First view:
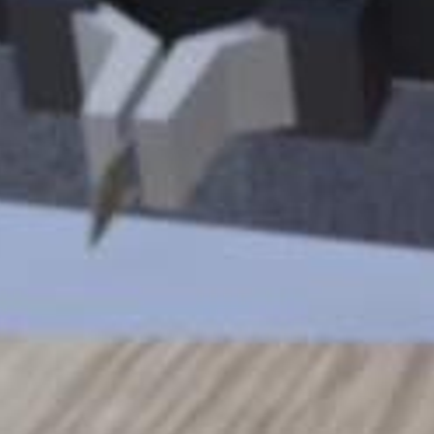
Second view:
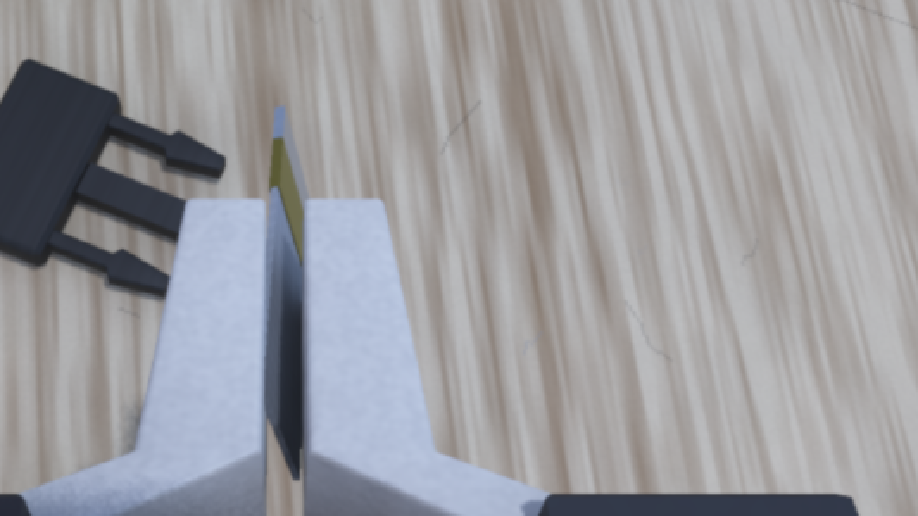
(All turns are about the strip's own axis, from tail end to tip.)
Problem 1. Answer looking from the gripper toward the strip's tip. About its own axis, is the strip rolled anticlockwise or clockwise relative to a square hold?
anticlockwise
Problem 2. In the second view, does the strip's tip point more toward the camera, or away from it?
away
